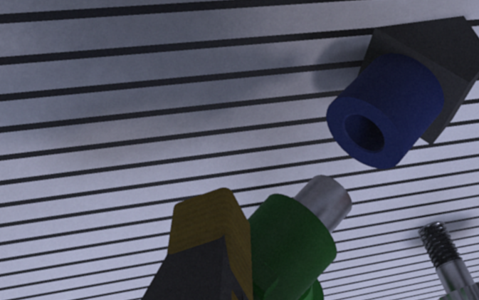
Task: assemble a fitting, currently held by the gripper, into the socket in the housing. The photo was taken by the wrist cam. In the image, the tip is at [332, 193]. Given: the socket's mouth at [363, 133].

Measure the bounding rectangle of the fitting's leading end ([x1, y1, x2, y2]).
[312, 173, 353, 212]

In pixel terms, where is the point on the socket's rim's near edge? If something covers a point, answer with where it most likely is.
[372, 123]

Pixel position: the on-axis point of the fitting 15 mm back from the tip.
[273, 257]

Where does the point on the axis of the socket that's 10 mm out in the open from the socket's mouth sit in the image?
[331, 168]

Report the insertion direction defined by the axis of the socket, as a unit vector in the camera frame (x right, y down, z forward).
[0.66, -0.57, 0.50]

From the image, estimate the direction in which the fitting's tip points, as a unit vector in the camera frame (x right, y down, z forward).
[0.68, -0.56, 0.48]

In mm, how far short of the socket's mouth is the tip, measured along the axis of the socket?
15.1 mm

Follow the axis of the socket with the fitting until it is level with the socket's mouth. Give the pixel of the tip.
[381, 137]

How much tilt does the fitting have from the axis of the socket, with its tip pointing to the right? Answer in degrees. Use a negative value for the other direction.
+1

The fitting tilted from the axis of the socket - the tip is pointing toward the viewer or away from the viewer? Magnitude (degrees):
toward, 1°

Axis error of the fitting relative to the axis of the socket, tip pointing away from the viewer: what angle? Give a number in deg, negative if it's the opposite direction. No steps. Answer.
-1

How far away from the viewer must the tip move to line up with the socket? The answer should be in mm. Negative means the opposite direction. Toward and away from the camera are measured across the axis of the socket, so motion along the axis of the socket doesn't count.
+2.6

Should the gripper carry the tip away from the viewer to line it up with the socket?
yes
